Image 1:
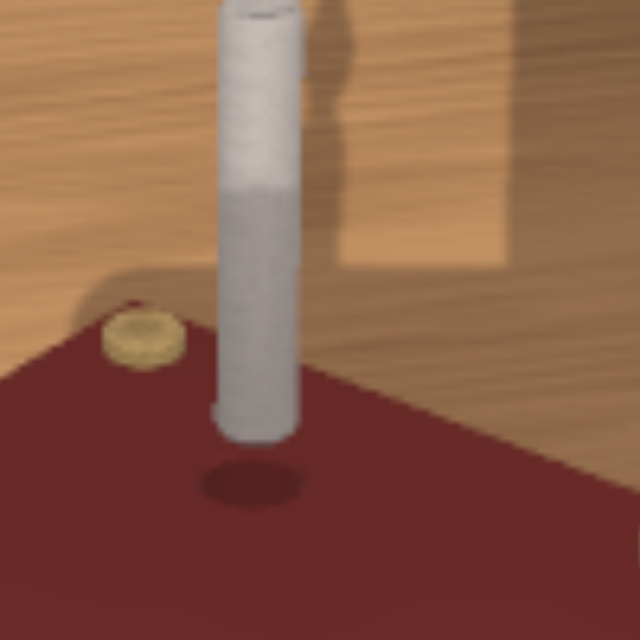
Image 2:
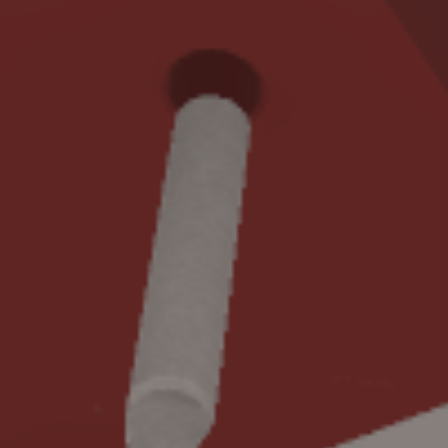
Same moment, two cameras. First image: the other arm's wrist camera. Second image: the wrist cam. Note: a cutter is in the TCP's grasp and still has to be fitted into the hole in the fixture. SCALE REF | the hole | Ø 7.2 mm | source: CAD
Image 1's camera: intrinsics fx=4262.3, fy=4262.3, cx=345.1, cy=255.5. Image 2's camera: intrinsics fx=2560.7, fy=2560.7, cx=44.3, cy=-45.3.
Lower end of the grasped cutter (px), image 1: x=256, y=429
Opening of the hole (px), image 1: x=251, y=478
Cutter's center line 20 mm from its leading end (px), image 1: x=259, y=178
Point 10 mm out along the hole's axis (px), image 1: x=253, y=356
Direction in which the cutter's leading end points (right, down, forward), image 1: [-0.02, 0.89, 0.46]
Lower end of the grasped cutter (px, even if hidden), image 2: x=212, y=122
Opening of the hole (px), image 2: x=213, y=92
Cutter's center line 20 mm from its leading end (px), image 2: x=188, y=288
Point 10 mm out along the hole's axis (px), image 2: x=202, y=168
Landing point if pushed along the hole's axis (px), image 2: x=217, y=92
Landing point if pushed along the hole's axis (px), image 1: x=255, y=478
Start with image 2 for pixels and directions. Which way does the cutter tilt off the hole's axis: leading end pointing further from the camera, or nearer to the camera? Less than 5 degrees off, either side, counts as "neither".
neither
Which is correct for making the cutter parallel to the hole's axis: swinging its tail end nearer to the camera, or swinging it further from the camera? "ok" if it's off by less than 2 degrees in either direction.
ok
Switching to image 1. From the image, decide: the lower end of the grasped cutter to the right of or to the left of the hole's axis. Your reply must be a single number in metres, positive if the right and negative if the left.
0.0003
